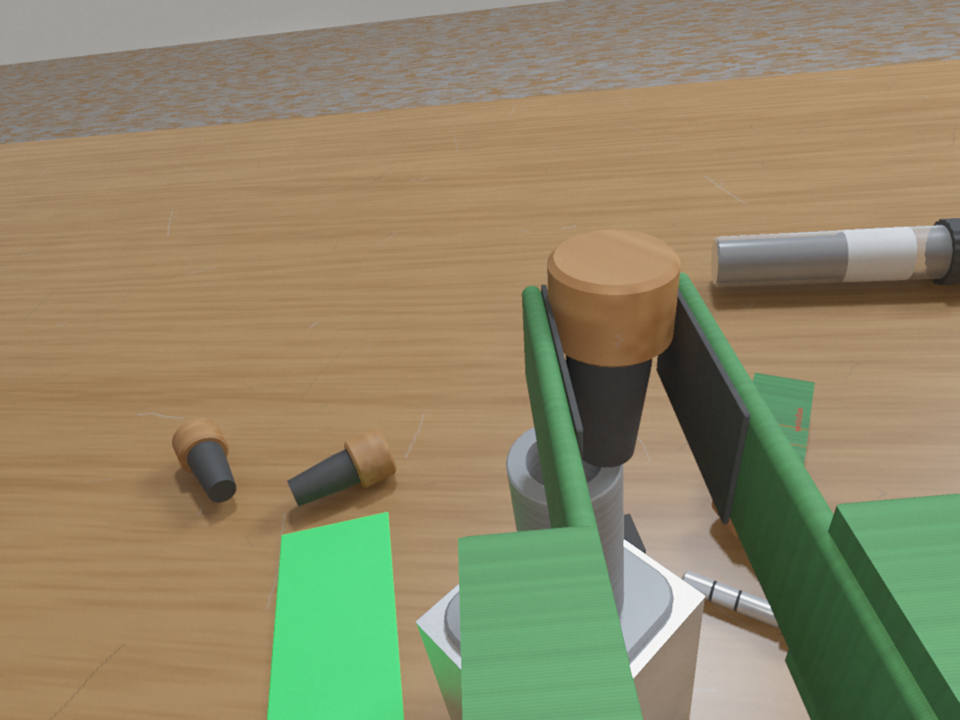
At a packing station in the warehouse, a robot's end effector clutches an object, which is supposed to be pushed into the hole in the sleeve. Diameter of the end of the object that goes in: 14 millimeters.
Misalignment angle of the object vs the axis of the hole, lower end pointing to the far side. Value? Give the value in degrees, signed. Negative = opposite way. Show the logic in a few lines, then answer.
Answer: If it were straight, the object would be seen about 44° from end-on
It's seen about 47° from end-on
Its tail end leans 47 - 44 = 3° to the far side, so its lower end points to the near side
=> -3

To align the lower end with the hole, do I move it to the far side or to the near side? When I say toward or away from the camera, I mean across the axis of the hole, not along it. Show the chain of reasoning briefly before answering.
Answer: Lower end at [604, 446], hole at [563, 459]
Gap along the axis ≈ 2.1 mm
Pushed straight in, it lands at [604, 454]
Its miss has a component of 2.9 px to the far side
Scale that way ≈ 4.03 px/mm
Offset = 2.9 / 4.03 = 0.7 mm
=> near side

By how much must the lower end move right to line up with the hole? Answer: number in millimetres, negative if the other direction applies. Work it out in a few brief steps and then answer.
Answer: Lower end at [604, 446], hole at [563, 459]
Gap along the axis ≈ 2.1 mm
Pushed straight in, it lands at [604, 454]
Its miss has a component of 41.3 px right
Scale that way ≈ 5.49 px/mm
Offset = 41.3 / 5.49 = 7.5 mm
=> -7.5

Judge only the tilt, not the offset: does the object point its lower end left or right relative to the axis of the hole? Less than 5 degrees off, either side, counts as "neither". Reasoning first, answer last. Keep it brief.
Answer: Lower end at [604, 446]
30 mm back along its center line: [610, 305]
If it were straight, that would be at [600, 312]
The difference has a component of 11.1 px right
At about 6.54 px/mm, that's 11.1 / 6.54 = 1.7 mm
Its tail end leans asin(1.7 / 30) = 3° that way, so its lower end points left
=> neither

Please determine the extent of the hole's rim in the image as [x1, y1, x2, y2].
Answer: [525, 431, 602, 489]

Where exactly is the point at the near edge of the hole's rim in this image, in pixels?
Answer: [564, 489]

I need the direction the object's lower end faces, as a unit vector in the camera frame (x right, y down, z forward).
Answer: [0.07, 0.81, 0.58]

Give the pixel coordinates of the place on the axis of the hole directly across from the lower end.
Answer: [563, 451]
